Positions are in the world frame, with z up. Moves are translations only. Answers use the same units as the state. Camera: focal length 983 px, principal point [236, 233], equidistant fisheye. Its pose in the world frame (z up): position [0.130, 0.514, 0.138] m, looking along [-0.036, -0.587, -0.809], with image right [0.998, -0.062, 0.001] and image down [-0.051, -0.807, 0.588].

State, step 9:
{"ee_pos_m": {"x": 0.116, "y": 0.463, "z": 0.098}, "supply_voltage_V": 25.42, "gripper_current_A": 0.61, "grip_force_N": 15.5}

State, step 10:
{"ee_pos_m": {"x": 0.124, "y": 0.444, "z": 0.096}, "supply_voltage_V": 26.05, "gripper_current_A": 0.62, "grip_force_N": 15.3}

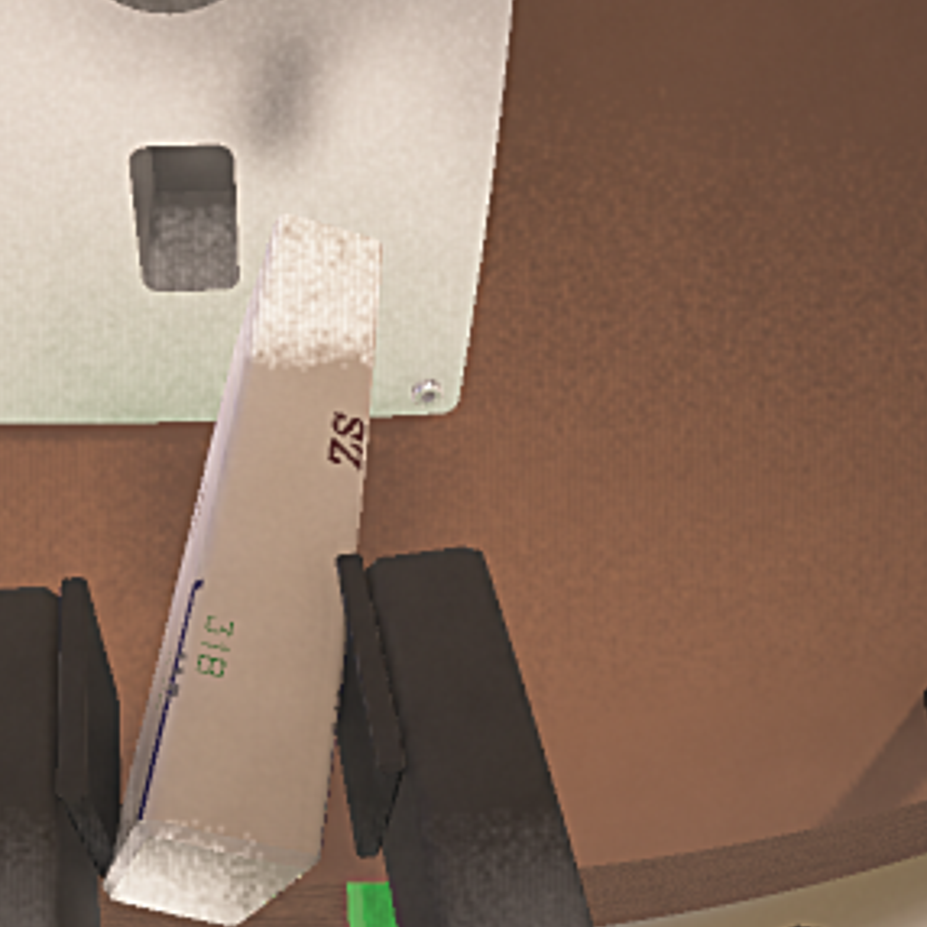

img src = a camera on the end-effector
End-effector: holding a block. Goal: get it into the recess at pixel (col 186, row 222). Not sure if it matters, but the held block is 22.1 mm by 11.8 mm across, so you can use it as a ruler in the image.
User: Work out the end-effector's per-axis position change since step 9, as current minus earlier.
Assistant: {"x": 0.008, "y": -0.019, "z": -0.002}

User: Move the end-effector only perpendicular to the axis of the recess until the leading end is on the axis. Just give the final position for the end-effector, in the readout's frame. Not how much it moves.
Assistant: {"x": 0.109, "y": 0.439, "z": 0.096}

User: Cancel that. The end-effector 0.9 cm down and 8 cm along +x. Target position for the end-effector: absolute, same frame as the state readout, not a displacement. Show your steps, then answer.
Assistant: Now at {"x": 0.124, "y": 0.444, "z": 0.096}
Move by {"x": 0.080, "y": 0.000, "z": -0.009}
x: 0.124 + 0.080 = 0.204
y: 0.444 + 0.000 = 0.444
z: 0.096 - 0.009 = 0.087
Final answer: {"x": 0.204, "y": 0.444, "z": 0.087}
